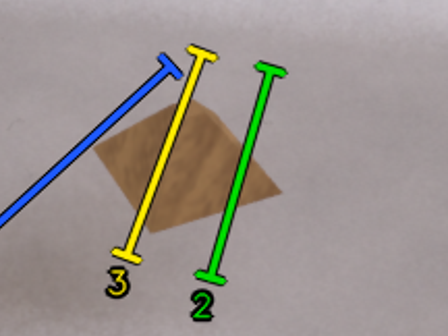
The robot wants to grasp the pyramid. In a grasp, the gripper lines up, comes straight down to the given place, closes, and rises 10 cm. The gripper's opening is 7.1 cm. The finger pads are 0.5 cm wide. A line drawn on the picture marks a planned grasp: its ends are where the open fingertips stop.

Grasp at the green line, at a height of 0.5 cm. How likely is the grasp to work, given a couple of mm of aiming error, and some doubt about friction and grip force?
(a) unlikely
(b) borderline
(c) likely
a
